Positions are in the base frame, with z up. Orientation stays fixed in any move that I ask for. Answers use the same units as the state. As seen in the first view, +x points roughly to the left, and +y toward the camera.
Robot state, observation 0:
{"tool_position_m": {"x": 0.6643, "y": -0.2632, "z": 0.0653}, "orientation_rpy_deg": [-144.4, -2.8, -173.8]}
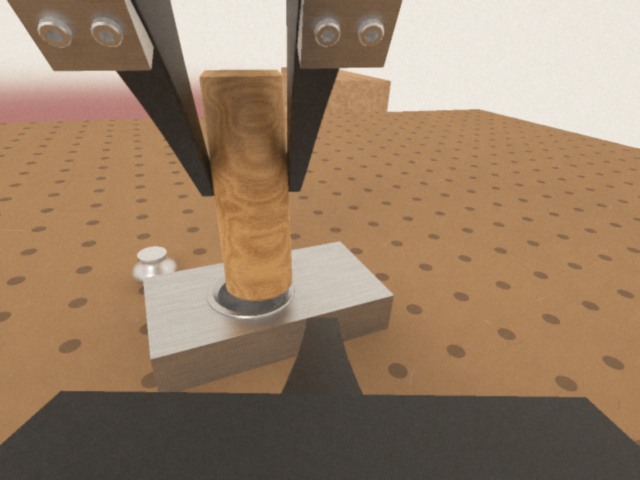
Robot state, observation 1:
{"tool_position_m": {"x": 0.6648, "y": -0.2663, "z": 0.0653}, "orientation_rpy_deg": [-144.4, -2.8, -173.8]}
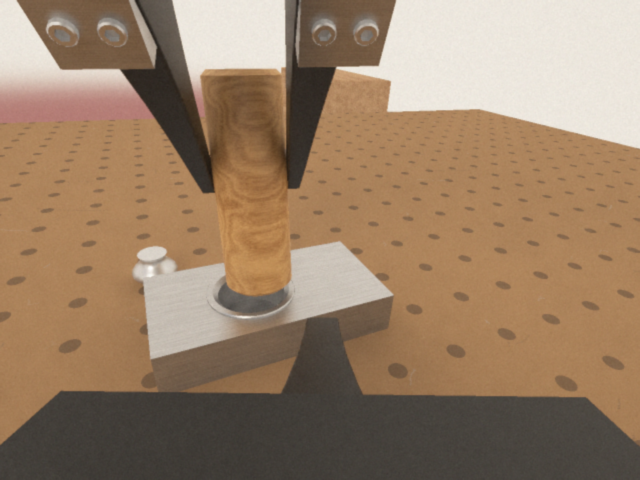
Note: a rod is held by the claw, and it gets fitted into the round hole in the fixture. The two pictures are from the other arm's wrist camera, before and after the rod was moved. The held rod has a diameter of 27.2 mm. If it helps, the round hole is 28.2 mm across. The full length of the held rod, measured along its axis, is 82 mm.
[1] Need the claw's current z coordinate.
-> 0.0653
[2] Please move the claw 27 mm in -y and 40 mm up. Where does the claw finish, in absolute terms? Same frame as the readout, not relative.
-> {"x": 0.6648, "y": -0.2933, "z": 0.1053}
